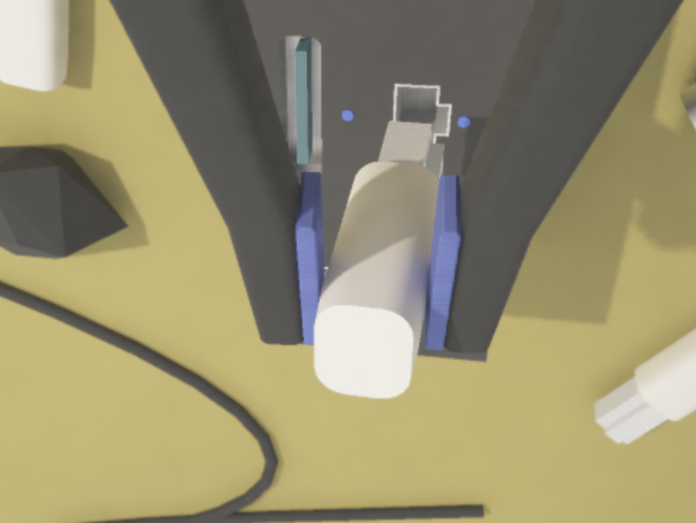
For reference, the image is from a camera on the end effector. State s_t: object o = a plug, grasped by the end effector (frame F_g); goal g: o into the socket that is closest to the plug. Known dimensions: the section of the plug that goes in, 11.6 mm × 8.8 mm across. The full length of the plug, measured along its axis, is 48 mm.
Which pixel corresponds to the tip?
(408, 154)
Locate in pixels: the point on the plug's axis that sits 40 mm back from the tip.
(372, 311)
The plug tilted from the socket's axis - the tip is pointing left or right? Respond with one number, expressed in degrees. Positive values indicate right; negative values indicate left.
2
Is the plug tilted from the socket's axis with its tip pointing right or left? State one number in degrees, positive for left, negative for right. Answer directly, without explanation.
-2
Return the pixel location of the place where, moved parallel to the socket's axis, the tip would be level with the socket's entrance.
(417, 100)
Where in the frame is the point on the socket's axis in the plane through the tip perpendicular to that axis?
(406, 173)
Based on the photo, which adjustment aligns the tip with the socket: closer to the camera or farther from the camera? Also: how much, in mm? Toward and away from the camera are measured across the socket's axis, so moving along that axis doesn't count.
Farther, 3.4 mm
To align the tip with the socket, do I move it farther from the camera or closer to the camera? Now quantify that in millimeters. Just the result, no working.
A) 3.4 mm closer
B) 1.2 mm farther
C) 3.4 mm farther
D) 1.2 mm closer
C
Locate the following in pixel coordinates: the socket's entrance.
(415, 118)
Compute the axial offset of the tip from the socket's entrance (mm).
18.7 mm
